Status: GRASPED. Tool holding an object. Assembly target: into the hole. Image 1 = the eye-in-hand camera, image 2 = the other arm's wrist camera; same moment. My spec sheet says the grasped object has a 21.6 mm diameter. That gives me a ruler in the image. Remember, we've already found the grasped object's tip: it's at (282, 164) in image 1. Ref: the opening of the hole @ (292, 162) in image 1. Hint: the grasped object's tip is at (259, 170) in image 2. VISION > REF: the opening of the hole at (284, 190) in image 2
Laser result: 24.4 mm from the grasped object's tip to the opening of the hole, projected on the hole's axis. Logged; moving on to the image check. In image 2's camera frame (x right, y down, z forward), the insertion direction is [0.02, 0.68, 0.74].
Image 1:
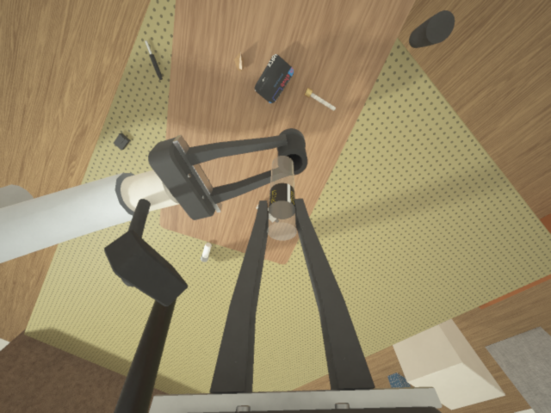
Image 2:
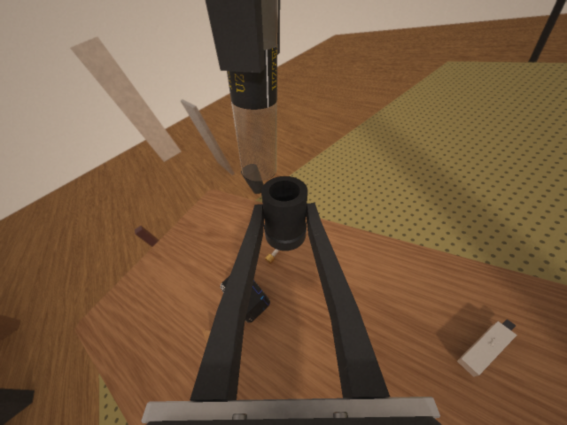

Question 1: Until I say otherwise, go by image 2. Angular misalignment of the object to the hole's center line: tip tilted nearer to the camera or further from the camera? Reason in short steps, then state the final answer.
If it were straight, the object would be seen about 54° from end-on
It's seen about 52° from end-on
Its tail end leans 54 - 52 = 2° nearer to the camera, so its tip points further from the camera
Final answer: further
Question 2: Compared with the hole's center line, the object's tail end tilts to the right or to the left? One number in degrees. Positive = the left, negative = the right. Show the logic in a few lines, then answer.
Tip at (259, 170)
50 mm back along its center line: (253, 81)
If it were straight, that would be at (247, 80)
The difference has a component of 5.3 px to the right
At about 2.24 px/mm, that's 5.3 / 2.24 = 2.4 mm
Its tail end leans asin(2.4 / 50) = 3° that way, so its tip points to the left
Final answer: -3
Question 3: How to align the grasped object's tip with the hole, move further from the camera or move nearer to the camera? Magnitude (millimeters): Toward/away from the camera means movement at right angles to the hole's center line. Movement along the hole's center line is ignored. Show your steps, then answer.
Image 2: tip at (259, 170), hole at (284, 190)
Image 1: tip at (282, 164), hole at (292, 162)
Let g be the gap along the axis, d the offset away from image 2's camera, and s the offset to the right in image 2
s ≈ -15.9 mm
In image 2 it looks 12.5 mm out along the axis: 0.75 g + 0.66 d + 0.04 s = 12.5
In image 1 it looks -10.3 mm across the axis (right is positive): 0.98 d + 0.18 s = -10.3
Solving: g = 24.2 mm, d = -7.6 mm
Final answer: 7.6 mm further
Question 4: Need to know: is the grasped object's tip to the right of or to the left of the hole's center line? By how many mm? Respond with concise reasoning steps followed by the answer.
Tip at (259, 170), hole at (284, 190)
Gap along the axis ≈ 24.4 mm
Pushed straight in, it lands at (262, 199)
Its miss has a component of 22.1 px to the left
Scale that way ≈ 1.39 px/mm
Offset = 22.1 / 1.39 = 15.9 mm
Final answer: 15.9 mm left
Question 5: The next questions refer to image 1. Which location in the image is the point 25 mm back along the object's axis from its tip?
(282, 179)
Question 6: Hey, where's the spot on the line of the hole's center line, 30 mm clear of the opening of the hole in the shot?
(294, 178)
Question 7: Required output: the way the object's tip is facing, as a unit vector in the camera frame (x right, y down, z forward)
[0.03, -0.72, 0.70]
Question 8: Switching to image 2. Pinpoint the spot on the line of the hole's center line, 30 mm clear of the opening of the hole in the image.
(283, 154)
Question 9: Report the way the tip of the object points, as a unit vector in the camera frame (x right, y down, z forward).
[-0.03, 0.65, 0.76]
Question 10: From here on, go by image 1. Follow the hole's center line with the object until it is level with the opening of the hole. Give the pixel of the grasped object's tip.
(282, 152)
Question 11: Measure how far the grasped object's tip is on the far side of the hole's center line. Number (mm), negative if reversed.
-13.8
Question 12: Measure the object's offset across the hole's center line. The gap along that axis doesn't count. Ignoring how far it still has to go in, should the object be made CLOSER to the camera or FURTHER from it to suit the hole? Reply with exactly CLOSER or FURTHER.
FURTHER
